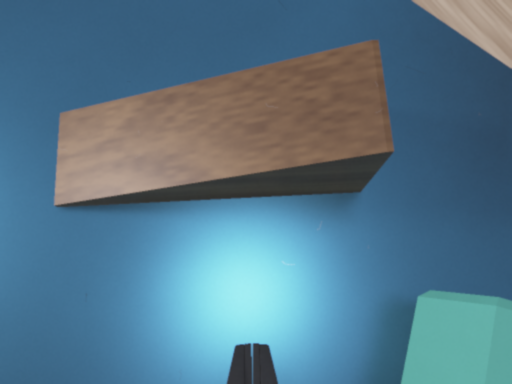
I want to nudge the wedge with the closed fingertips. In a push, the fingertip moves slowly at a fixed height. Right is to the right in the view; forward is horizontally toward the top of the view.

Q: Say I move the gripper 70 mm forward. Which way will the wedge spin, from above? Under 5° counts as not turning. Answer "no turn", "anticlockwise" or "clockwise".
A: no turn

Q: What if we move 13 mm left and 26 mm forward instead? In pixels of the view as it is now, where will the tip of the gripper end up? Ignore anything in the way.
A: [212, 264]
